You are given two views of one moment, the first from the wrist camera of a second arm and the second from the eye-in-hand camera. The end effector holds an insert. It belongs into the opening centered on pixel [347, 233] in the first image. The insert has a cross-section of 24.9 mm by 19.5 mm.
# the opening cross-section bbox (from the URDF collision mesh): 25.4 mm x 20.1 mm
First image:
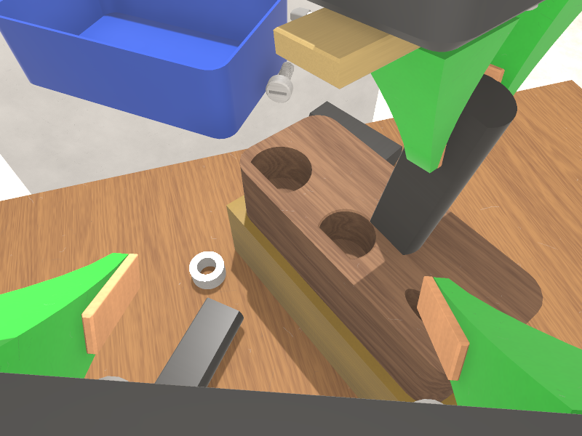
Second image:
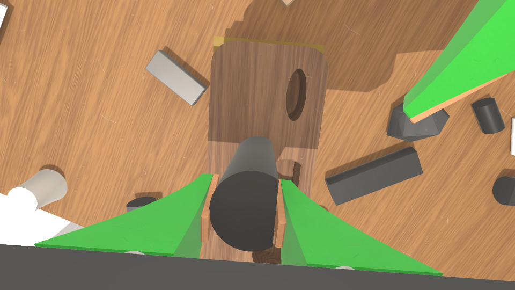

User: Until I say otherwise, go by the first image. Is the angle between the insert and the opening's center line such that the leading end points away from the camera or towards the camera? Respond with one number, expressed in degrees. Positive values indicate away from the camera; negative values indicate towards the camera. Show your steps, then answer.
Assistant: Leading end at x=397, y=229
50 mm back along its center line: x=441, y=153
If it were straight, that would be at x=426, y=147
The difference has a component of 2.3 px towards the camera
At about 2.01 px/mm, that's 2.3 / 2.01 = 1.1 mm
Its back end leans asin(1.1 / 50) = 1° that way, so its leading end points away from the camera
Answer: +1
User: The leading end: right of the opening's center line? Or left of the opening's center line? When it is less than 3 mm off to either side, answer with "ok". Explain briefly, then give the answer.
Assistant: Leading end at x=397, y=229, opening at x=347, y=233
Gap along the axis ≈ 1.5 mm
Pushed straight in, it lands at x=396, y=231
Its miss has a component of 46.9 px right
Scale that way ≈ 2.31 px/mm
Offset = 46.9 / 2.31 = 20.3 mm
Answer: right
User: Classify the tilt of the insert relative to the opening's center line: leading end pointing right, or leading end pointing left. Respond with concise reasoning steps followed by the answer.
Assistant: Leading end at x=397, y=229
50 mm back along its center line: x=441, y=153
If it were straight, that would be at x=426, y=147
The difference has a component of 15.8 px right
At about 3.03 px/mm, that's 15.8 / 3.03 = 5.2 mm
Its back end leans asin(5.2 / 50) = 6° that way, so its leading end points left
Answer: left
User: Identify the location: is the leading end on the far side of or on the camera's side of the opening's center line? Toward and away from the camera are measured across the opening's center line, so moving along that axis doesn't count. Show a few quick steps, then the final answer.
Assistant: The first image: leading end at x=397, y=229, opening at x=347, y=233
The second image: leading end at x=257, y=158, opening at x=286, y=181
Let g be the gap along the axis, d the offset away from the first image's camera, and s the offset to the right in the first image
s ≈ 20.3 mm
In the first image it looks 5.7 mm out along the axis: 0.57 g + 0.82 d - 0.08 s = 5.7
In the second image it looks -12.1 mm across the axis (right is positive): -0.98 d - 0.22 s = -12.1
Solving: g = 1.6 mm, d = 7.8 mm
Answer: far side
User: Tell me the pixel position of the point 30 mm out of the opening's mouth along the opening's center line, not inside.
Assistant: x=355, y=189
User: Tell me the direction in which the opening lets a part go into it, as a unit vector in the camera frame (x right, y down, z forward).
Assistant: [0.00, 0.59, 0.81]
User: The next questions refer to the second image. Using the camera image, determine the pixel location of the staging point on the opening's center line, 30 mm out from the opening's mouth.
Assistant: x=292, y=206
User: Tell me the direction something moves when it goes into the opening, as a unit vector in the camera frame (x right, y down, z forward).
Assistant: [0.01, -0.26, 0.97]
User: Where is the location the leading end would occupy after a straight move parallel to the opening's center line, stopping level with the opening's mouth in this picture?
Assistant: x=257, y=157
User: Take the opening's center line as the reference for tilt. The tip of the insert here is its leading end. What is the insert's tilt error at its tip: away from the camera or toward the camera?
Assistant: The tip is off by 6° away from the camera.
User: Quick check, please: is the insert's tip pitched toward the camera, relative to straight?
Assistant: No
